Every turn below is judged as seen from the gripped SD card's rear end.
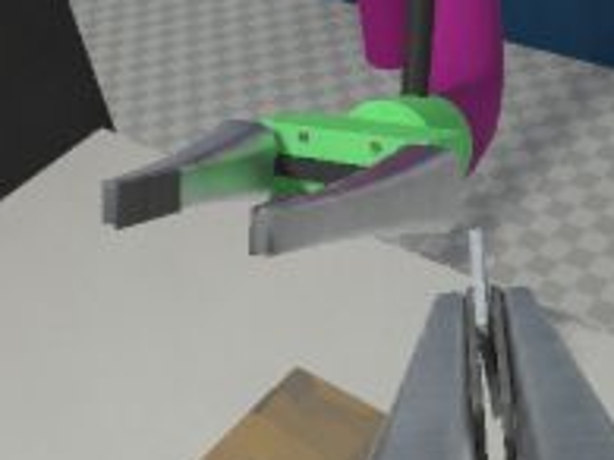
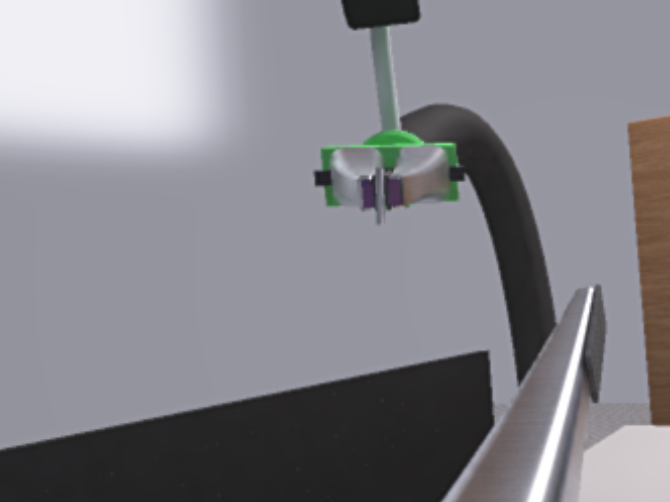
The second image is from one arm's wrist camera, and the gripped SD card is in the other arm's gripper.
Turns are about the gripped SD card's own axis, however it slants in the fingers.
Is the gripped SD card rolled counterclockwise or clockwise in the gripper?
counterclockwise
